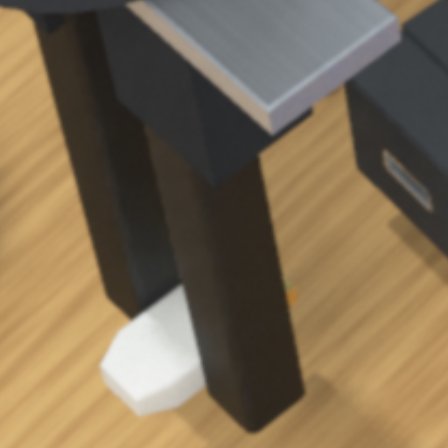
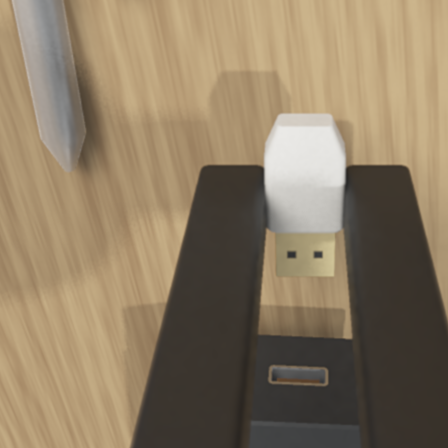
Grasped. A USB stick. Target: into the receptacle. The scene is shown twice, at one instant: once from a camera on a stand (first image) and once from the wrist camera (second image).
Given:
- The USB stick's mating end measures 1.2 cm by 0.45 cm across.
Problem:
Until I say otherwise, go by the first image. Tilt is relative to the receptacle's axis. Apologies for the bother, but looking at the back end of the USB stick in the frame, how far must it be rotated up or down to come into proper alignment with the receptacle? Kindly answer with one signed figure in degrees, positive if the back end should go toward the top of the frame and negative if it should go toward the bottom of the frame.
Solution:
+2°

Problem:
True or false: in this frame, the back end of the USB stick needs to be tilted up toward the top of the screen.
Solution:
True

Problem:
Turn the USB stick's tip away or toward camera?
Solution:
toward

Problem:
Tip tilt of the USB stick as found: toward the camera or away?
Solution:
As found, the tip is tilted 2° away from the camera.

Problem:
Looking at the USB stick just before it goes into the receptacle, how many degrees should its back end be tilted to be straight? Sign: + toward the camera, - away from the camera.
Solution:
-2°
